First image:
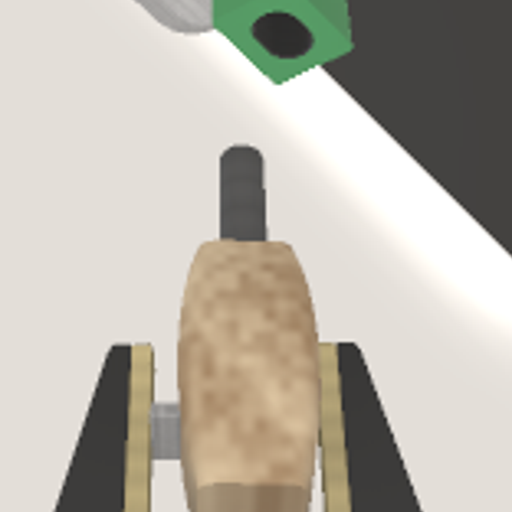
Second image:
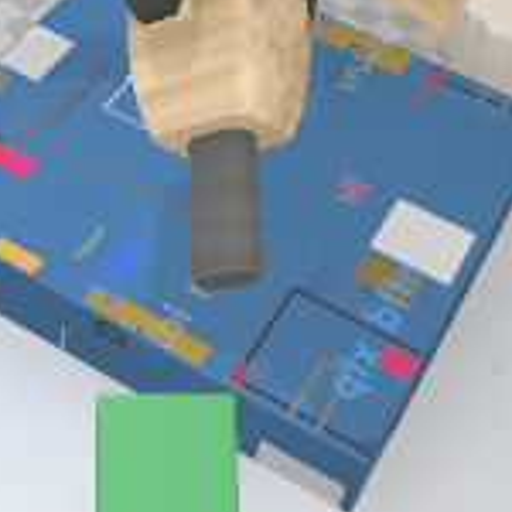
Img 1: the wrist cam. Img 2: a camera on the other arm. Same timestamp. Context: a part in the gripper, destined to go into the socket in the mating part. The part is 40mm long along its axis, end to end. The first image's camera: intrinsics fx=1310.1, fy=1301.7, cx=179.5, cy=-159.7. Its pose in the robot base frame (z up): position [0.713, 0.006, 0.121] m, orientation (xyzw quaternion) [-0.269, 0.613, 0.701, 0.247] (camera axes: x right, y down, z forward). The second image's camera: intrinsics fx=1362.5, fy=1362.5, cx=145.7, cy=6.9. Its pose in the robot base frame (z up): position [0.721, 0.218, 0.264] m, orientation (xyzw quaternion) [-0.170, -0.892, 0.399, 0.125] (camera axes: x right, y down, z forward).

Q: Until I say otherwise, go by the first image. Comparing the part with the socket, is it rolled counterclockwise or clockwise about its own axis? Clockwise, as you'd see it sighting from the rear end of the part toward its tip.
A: Clockwise

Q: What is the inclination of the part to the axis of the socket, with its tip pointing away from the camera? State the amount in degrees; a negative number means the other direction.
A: 0

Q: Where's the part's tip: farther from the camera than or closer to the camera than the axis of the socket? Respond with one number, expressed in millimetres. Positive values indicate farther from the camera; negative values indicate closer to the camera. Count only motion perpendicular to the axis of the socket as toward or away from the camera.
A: 10.8

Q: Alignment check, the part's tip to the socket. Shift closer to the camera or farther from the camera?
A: Closer

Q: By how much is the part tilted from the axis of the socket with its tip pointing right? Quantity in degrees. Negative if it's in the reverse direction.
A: 0

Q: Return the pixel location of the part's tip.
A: (241, 164)

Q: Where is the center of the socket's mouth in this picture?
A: (282, 35)

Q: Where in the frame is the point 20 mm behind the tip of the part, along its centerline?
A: (245, 321)

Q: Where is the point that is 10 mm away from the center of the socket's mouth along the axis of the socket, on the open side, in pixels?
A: (287, 102)

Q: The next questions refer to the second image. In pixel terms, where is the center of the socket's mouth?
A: (165, 405)

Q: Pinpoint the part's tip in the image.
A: (227, 280)

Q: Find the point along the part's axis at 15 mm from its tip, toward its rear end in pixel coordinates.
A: (222, 135)

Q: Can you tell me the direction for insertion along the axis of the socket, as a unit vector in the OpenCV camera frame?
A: [0.01, 0.89, -0.46]

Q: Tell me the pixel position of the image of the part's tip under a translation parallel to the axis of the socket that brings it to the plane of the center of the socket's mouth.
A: (231, 382)

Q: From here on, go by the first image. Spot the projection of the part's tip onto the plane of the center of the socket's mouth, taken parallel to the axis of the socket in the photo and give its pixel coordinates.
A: (239, 100)
